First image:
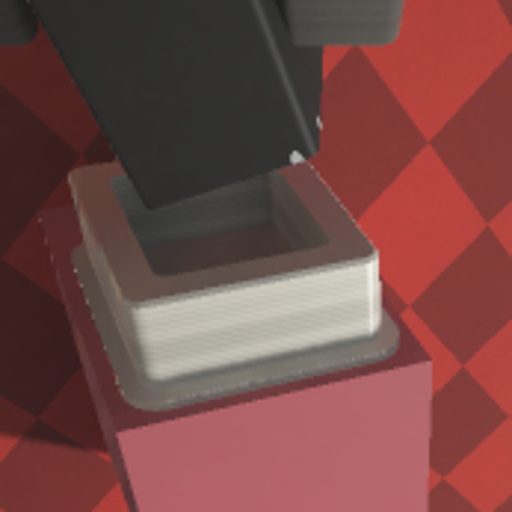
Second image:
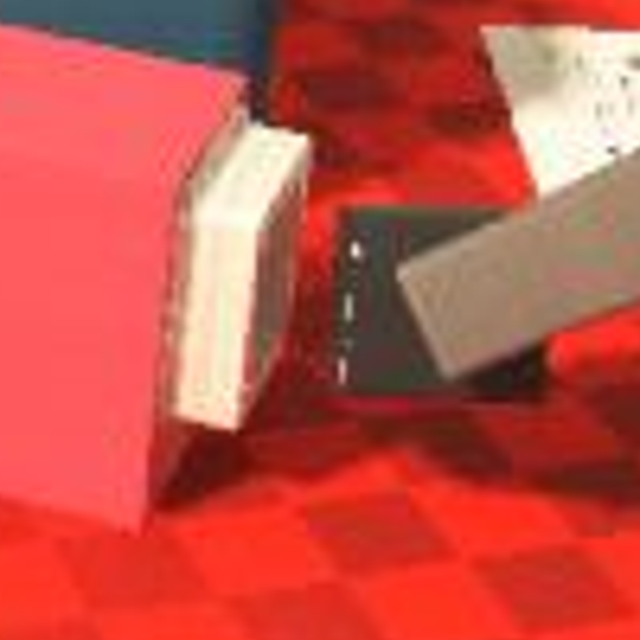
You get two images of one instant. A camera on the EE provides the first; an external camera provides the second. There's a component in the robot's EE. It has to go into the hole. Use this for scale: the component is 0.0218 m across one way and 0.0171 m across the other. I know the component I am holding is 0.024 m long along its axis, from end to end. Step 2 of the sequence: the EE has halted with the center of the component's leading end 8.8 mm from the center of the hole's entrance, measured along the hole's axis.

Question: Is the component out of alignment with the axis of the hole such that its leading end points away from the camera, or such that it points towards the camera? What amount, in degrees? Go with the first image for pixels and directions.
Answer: Away, 5°

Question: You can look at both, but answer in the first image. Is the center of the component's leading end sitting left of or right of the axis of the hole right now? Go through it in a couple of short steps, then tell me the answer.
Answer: Leading end at (237, 116), hole at (215, 209)
Gap along the axis ≈ 8.8 mm
Pushed straight in, it lands at (249, 213)
Its miss has a component of 33.5 px right
Scale that way ≈ 9.84 px/mm
Offset = 33.5 / 9.84 = 3.4 mm
=> Right

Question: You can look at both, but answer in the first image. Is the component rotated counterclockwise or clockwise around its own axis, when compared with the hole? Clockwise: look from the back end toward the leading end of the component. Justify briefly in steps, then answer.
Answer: Across its leading end, its midline runs from (157, 144) to (322, 86)
Matched to the hole, that would run from (159, 161) to (316, 69)
So it's rolled about 22° clockwise
=> Clockwise

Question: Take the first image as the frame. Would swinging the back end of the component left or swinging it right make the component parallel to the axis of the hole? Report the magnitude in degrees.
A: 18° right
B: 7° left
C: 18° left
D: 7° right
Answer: A
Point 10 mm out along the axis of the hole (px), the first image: (198, 98)
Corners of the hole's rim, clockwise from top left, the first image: (107, 177), (265, 151), (333, 244), (155, 278)
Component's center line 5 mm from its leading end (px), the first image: (213, 60)
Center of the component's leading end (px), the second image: (340, 296)
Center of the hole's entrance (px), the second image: (275, 283)
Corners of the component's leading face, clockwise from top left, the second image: (337, 199), (354, 215), (343, 397), (327, 374)
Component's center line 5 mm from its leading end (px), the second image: (381, 298)
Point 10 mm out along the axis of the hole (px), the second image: (354, 301)
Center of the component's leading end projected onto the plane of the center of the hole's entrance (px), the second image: (270, 280)

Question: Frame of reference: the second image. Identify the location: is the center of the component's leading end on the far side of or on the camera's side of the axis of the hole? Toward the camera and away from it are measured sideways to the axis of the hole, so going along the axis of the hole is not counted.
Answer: Camera's side
